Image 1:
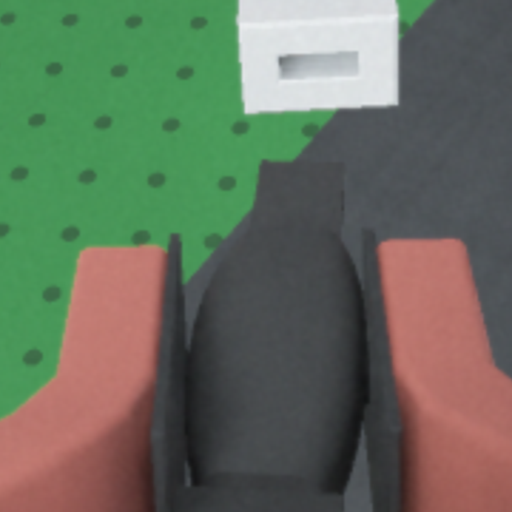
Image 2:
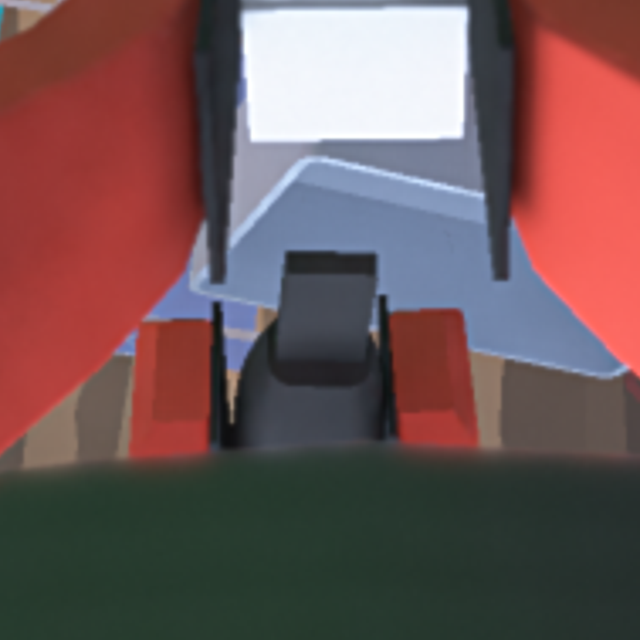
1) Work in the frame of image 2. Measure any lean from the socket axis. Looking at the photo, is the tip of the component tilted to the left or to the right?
To the right.

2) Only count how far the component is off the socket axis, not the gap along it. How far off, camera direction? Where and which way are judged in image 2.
0.7 mm too close to the camera.

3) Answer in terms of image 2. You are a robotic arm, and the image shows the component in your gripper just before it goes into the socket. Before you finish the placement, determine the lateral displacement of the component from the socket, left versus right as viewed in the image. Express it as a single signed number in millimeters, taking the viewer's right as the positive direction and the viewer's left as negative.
-2.0 mm

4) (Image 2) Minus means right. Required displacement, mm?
-2.0 mm

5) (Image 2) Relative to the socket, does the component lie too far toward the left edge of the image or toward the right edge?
It lies too far toward the left edge.

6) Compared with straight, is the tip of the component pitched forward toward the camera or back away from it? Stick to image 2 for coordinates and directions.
The tip is pitched forward toward the camera.

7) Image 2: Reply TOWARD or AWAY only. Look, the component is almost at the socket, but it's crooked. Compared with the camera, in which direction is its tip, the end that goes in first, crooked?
TOWARD

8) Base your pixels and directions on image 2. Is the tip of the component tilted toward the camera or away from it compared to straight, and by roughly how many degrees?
Toward the camera, 3°
